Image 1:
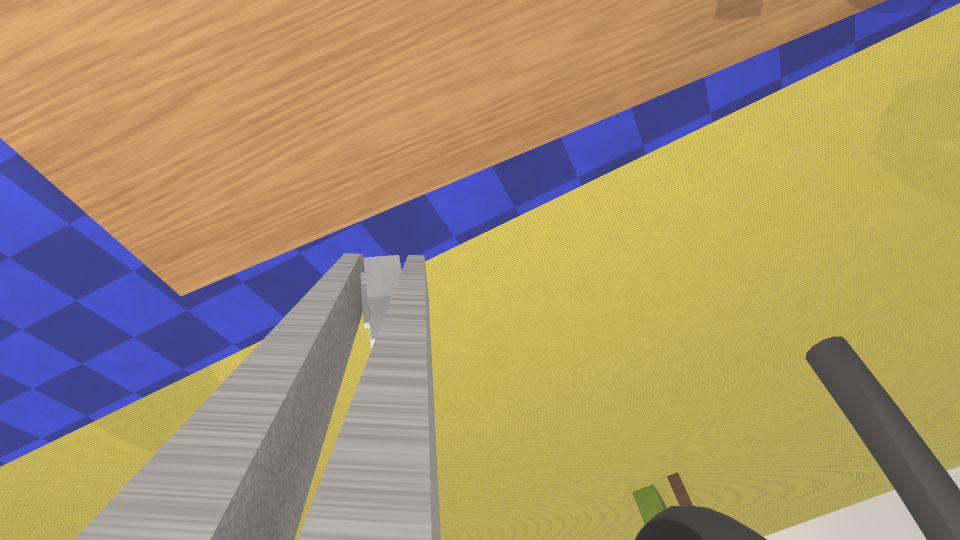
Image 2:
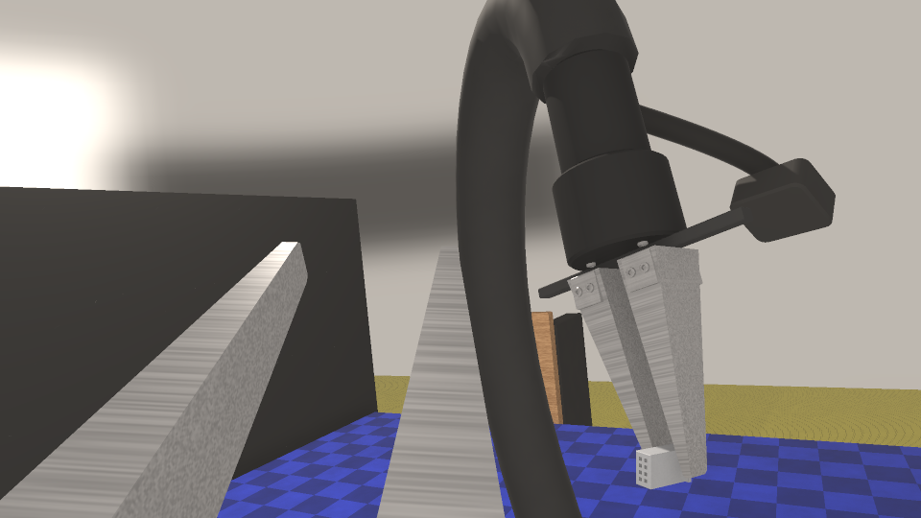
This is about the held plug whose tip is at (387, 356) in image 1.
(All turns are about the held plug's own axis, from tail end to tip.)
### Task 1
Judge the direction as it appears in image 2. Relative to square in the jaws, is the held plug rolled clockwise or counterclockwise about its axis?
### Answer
clockwise

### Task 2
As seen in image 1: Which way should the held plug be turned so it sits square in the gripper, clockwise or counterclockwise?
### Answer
clockwise

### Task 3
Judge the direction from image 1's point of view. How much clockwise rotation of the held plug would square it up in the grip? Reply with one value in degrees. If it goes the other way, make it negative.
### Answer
+17

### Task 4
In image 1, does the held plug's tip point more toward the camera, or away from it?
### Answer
away

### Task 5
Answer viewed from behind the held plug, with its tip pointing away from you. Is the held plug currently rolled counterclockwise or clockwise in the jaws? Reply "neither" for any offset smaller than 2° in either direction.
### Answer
counterclockwise
